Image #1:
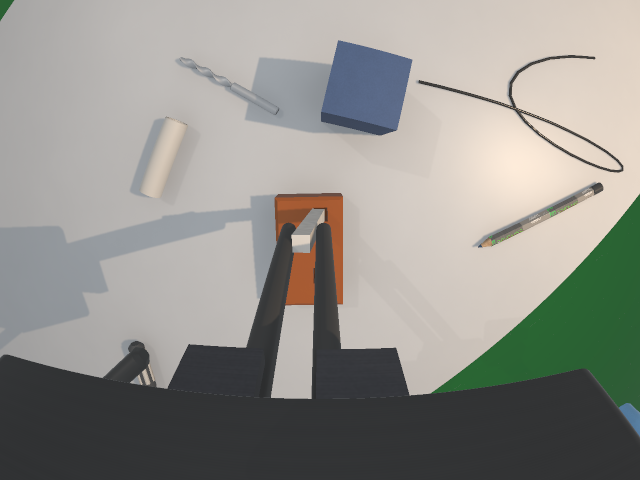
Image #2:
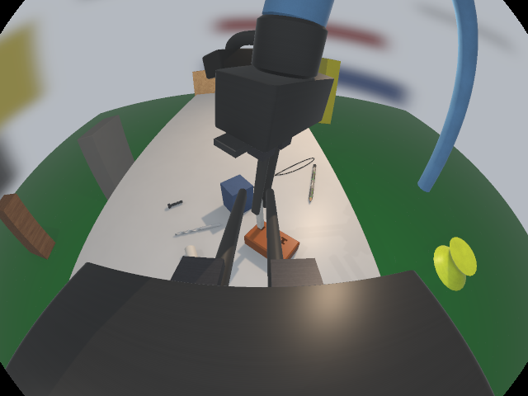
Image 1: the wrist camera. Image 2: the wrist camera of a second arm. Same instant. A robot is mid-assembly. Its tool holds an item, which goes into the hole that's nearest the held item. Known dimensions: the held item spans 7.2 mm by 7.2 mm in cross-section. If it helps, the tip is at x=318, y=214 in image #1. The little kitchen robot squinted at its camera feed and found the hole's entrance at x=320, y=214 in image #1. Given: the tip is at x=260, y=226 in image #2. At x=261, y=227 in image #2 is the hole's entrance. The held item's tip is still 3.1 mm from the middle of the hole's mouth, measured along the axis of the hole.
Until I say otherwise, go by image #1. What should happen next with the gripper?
Tilt the item's rear end 6 degrees to the right, pivoting on its tip. Shift the item 1 mm to the right. Then guide it straight in.
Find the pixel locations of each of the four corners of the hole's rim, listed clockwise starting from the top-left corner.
x=313, y=208, x=327, y=207, x=327, y=221, x=313, y=221
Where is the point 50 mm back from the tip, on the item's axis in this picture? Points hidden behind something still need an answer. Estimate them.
x=306, y=234
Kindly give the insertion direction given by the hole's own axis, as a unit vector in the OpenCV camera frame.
[0.00, -0.24, 0.97]
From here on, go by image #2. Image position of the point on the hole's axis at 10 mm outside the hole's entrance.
x=261, y=223
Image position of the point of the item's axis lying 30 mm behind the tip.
x=259, y=214
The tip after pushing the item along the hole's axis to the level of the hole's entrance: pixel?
x=260, y=227
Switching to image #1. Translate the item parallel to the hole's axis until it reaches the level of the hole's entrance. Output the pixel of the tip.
x=318, y=214
